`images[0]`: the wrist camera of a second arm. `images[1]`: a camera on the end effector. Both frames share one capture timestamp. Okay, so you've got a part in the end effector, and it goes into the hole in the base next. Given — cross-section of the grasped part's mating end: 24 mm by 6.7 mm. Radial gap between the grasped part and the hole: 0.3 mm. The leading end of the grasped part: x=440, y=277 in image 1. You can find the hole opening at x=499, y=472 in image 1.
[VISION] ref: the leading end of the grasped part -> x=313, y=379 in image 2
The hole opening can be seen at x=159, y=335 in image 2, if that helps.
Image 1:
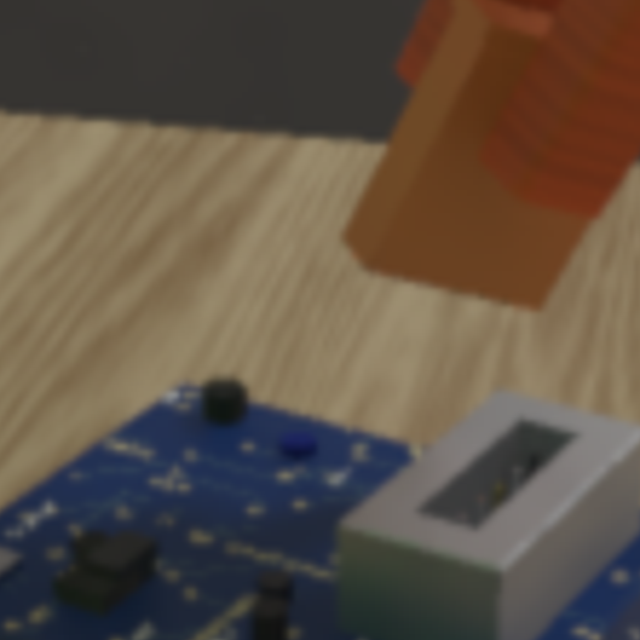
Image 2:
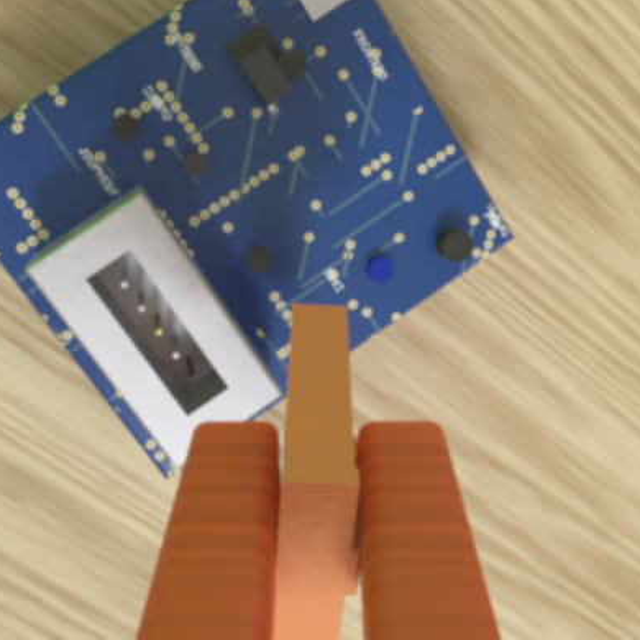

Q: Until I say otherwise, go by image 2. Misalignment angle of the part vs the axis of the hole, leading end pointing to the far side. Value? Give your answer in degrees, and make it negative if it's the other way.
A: -18
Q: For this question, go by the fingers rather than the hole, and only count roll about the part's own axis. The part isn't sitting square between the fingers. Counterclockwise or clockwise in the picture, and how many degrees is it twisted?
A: Clockwise, 4°
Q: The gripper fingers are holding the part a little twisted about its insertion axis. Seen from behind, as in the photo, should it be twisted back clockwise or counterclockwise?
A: Counterclockwise
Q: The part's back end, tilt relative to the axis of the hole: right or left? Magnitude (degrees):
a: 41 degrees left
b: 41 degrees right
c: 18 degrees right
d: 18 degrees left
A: d
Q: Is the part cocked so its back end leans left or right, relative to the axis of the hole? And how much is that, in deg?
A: 18 degrees left
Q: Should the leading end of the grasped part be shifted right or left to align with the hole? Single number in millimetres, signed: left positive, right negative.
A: 17.0
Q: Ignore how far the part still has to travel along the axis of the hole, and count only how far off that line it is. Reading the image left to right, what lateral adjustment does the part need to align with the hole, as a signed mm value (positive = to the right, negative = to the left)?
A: -17.0 mm
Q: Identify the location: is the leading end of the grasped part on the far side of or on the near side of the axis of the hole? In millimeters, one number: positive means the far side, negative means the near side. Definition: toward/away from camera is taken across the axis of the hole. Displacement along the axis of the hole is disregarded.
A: 9.5
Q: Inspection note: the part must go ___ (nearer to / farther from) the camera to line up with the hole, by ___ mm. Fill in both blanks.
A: Nearer to, 9.5 mm
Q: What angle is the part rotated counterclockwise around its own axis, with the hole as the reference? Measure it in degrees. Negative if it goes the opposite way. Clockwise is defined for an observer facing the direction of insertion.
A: -34
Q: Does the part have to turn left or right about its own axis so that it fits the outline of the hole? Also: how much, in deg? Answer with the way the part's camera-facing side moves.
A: 34 degrees left
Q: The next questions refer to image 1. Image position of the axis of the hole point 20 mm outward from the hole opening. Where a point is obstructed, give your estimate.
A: x=508, y=295
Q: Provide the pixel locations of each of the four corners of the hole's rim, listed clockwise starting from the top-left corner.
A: x=413, y=512, x=520, y=418, x=581, y=434, x=476, y=529
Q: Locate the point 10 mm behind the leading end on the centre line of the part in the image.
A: x=483, y=198
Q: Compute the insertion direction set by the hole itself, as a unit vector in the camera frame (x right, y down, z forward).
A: [-0.02, 0.84, 0.54]
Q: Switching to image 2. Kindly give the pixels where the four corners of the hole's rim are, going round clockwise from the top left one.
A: x=85, y=279, x=130, y=249, x=229, y=387, x=187, y=417
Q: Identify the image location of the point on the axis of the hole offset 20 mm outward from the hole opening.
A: x=163, y=379
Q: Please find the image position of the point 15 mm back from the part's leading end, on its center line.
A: x=312, y=465
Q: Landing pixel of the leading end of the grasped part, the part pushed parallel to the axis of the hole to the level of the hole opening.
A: x=294, y=349
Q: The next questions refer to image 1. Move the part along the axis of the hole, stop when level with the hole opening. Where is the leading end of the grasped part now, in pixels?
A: x=437, y=392
